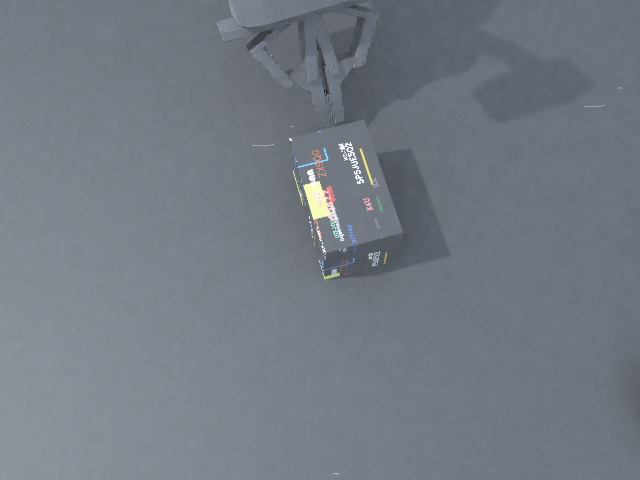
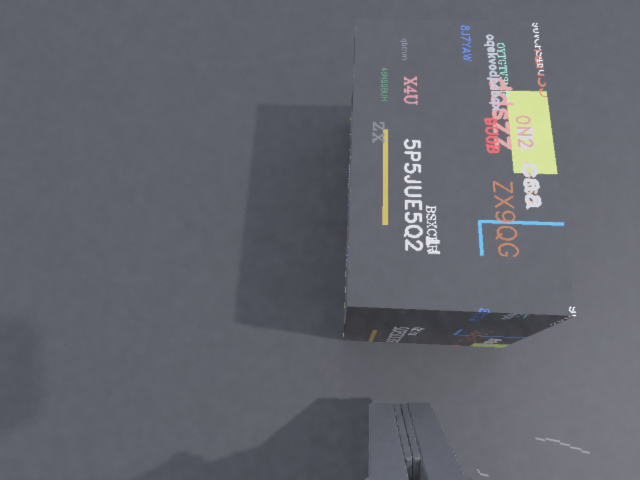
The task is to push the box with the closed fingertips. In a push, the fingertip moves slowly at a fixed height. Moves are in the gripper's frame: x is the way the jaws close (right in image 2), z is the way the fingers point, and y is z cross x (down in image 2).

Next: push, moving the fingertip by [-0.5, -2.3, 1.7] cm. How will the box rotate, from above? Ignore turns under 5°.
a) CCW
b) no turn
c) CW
c

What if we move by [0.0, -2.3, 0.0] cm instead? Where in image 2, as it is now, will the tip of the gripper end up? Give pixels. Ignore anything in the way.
[401, 334]

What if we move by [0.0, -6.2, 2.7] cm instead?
[387, 147]

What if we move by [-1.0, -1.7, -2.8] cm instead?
[368, 434]
